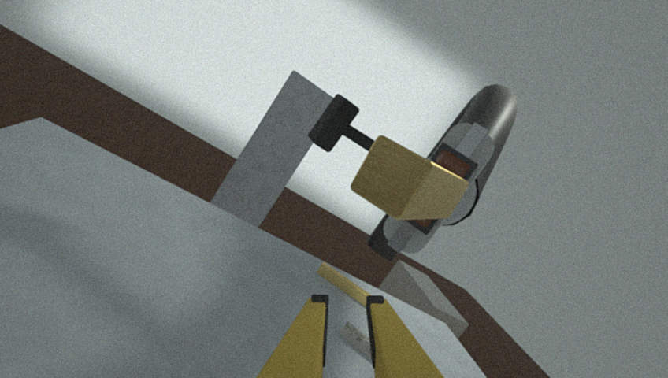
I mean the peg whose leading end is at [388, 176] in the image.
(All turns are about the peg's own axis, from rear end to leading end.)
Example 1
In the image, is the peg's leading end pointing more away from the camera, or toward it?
toward
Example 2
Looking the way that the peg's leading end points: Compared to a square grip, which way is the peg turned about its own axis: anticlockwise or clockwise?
clockwise
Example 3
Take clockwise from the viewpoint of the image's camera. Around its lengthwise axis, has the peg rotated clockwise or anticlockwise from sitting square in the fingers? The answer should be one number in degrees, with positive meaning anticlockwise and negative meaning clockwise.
4
